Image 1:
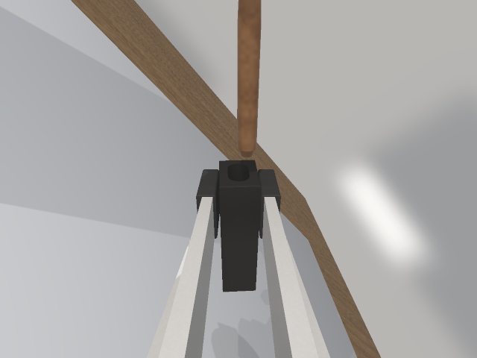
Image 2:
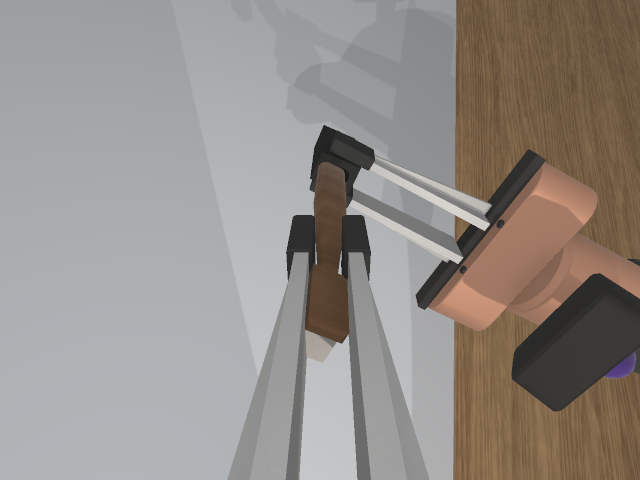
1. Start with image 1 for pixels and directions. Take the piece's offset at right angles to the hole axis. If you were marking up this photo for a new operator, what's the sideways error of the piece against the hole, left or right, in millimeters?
Right, 3.3 mm
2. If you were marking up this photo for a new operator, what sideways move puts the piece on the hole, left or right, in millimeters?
Left, 3.3 mm
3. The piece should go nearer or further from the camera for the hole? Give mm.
Nearer, 4.1 mm.
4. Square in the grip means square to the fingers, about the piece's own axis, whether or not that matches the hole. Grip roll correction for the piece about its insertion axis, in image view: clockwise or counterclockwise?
counterclockwise
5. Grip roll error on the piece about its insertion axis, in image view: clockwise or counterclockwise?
clockwise
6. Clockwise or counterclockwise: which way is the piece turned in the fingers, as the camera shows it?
clockwise
